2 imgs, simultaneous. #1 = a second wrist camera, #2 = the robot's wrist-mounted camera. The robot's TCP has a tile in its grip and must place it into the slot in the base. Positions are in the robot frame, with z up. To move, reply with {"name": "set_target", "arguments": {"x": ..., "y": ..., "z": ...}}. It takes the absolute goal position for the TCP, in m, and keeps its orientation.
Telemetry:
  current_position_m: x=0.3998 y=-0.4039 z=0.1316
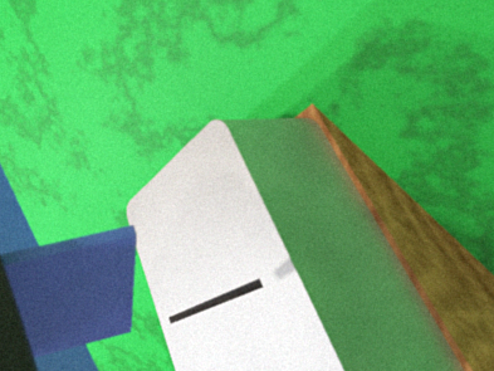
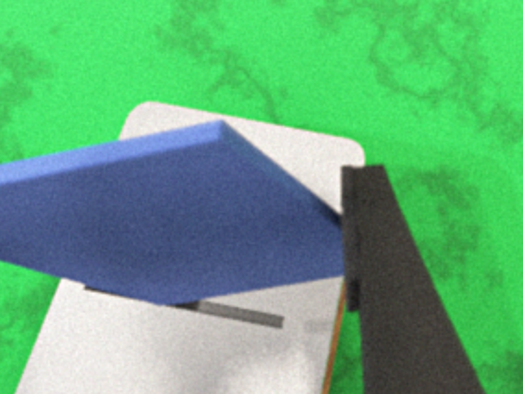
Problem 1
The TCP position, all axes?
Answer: x=0.3998 y=-0.4039 z=0.1316
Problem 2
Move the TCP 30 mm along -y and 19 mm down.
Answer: {"name": "set_target", "arguments": {"x": 0.3998, "y": -0.4339, "z": 0.1126}}
